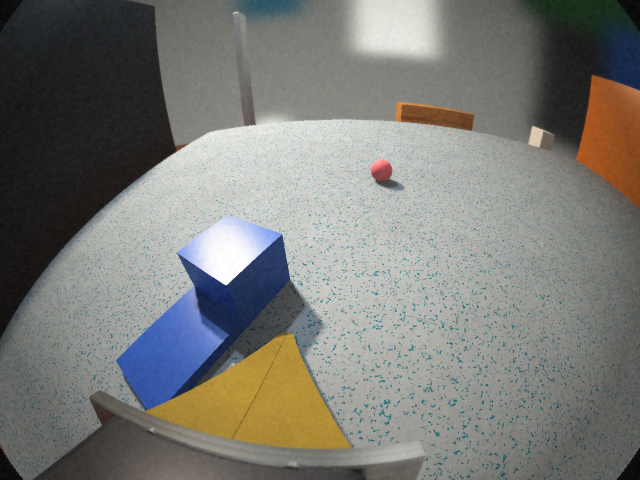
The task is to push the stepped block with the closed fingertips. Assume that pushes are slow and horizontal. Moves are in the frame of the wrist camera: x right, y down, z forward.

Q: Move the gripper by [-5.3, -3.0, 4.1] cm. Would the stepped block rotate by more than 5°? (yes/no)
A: yes

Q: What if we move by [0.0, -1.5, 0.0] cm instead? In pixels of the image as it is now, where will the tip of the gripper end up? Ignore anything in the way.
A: [287, 313]
